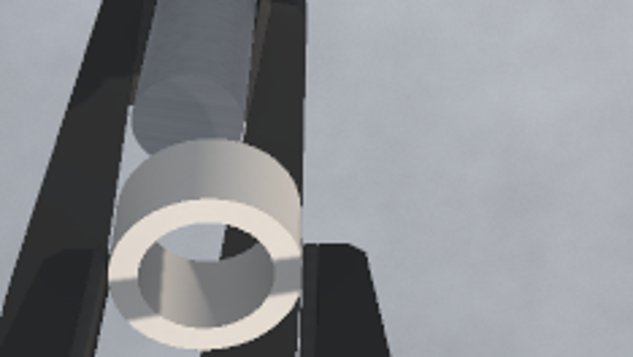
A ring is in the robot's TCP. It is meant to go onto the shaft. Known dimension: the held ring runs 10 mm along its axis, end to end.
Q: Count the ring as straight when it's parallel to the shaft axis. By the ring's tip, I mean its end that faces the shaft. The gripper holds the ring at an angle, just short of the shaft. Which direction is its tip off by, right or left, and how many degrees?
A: Left, 3 degrees
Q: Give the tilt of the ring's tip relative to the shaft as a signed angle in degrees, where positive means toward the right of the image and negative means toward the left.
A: -3°
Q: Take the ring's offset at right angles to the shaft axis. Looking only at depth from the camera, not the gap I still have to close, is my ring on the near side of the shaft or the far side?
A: It's on the far side.
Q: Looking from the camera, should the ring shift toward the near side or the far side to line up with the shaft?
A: Near side
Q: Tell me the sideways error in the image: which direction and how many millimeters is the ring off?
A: Right, 4.1 mm
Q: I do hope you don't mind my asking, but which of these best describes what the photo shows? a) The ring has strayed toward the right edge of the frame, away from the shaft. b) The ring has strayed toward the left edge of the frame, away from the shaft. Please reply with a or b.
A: a
